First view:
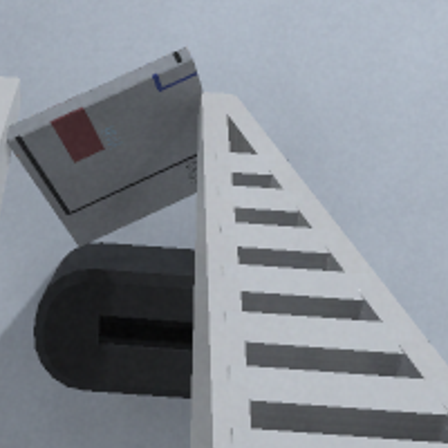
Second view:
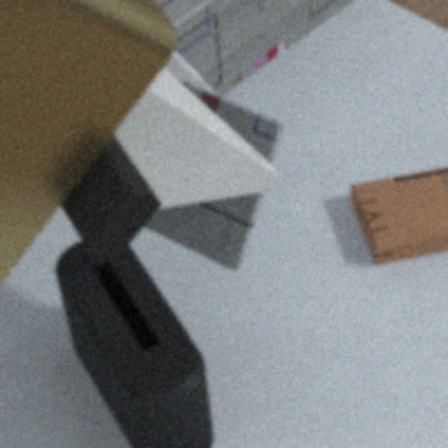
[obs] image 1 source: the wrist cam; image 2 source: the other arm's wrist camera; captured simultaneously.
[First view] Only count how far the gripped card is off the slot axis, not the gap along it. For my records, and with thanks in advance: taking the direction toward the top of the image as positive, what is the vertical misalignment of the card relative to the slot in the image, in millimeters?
+19 mm
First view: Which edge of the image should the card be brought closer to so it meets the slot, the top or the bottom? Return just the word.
bottom
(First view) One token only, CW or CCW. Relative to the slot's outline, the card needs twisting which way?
CW
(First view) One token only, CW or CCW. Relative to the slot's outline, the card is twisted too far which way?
CCW
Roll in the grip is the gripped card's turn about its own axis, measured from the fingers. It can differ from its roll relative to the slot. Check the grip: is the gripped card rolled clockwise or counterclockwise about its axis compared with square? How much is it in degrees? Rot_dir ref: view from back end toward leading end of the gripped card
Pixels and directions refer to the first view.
25° counterclockwise
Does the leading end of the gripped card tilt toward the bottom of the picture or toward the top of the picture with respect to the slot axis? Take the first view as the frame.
Down
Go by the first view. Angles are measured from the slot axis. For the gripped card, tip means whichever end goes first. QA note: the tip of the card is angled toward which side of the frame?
Right
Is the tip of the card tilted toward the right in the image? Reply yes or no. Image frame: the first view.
yes
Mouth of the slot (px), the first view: (187, 336)
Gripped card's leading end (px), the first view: (152, 206)
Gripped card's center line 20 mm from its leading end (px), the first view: (121, 141)
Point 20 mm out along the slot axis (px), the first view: (195, 379)
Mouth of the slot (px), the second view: (125, 304)
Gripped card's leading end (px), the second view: (190, 248)
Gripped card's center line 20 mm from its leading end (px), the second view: (215, 158)
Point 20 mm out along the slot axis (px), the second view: (112, 236)
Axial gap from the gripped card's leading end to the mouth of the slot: 1 mm
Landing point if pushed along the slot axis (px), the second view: (190, 251)
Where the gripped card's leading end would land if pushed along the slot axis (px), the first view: (152, 206)
